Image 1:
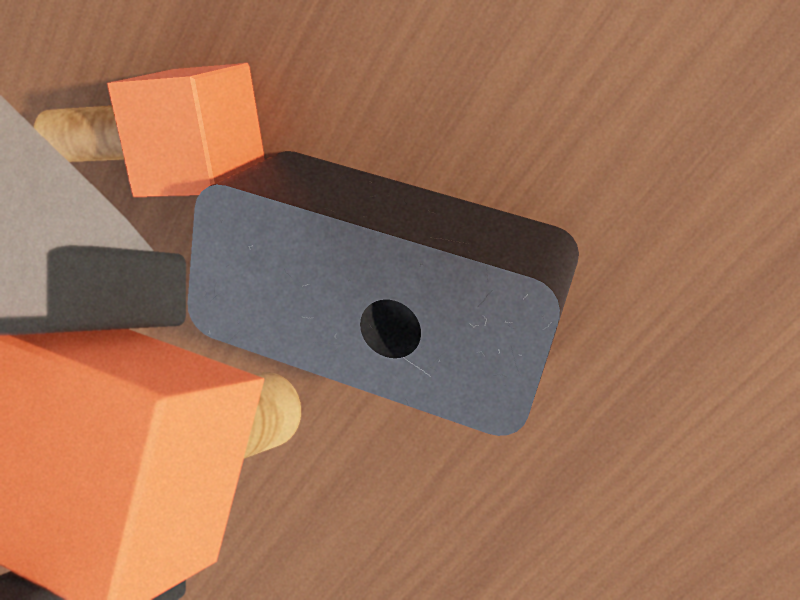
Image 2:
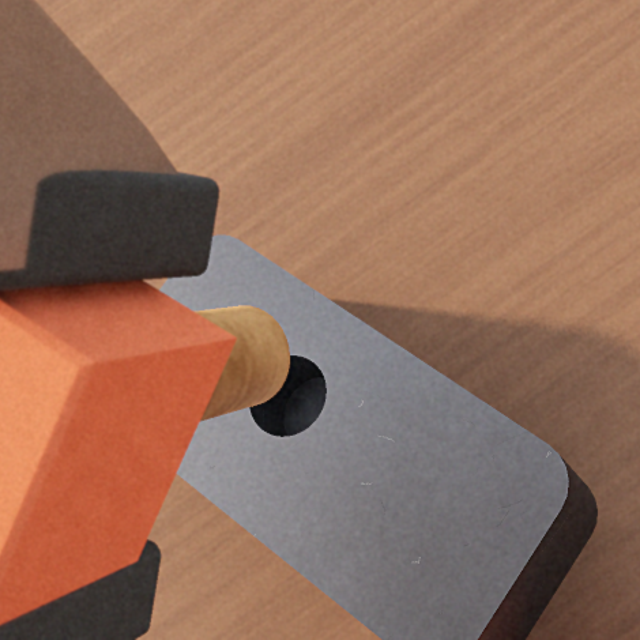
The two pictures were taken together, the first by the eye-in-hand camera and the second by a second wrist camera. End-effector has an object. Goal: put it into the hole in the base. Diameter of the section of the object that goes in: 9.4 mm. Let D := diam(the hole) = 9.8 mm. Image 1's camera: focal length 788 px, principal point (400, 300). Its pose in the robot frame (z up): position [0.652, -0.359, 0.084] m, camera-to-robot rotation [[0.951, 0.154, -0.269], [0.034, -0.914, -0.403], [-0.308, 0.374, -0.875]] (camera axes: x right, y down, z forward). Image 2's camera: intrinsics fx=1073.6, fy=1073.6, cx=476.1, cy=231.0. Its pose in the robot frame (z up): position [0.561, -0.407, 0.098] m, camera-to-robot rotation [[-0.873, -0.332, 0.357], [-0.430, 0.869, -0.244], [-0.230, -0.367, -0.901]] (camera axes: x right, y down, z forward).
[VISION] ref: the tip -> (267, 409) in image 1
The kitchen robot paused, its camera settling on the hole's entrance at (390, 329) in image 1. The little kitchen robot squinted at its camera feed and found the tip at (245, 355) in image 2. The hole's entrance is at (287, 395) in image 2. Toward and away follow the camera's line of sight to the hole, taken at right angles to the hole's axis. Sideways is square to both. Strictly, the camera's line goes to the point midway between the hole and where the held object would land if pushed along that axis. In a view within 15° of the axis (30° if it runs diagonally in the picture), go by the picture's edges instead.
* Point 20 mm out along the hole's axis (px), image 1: (341, 392)
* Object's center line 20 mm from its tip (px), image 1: (171, 435)
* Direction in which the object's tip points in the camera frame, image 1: [0.32, 0.00, 0.95]
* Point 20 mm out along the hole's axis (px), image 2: (210, 350)
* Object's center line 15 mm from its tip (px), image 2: (146, 376)
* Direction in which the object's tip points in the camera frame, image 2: [0.32, 0.00, 0.95]
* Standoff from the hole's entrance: 26.3 mm
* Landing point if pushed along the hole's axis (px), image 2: (341, 415)
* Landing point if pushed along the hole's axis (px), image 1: (344, 325)

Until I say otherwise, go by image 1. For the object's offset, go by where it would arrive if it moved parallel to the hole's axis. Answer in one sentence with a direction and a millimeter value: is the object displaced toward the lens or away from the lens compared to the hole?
It is displaced 4.7 mm away from the lens.

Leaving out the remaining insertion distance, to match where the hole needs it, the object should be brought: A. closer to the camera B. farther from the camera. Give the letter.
A

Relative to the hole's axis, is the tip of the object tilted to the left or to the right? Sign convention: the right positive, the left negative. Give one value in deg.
+15

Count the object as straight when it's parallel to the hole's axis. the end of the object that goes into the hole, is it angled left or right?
right

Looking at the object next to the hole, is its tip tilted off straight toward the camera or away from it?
Its tip is tilted off away from the camera.

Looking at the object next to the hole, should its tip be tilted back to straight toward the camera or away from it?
Its tip should be tilted back toward the camera.

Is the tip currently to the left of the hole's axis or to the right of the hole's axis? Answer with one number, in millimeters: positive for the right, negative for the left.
-5.7

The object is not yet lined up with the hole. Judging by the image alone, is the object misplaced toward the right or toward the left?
Toward the left

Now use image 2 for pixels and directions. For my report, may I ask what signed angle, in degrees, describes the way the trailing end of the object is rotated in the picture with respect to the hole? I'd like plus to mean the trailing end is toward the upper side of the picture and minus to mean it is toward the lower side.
-21°

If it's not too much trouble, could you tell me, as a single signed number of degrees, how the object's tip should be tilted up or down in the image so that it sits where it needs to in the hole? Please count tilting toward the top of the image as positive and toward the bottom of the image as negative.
-21°
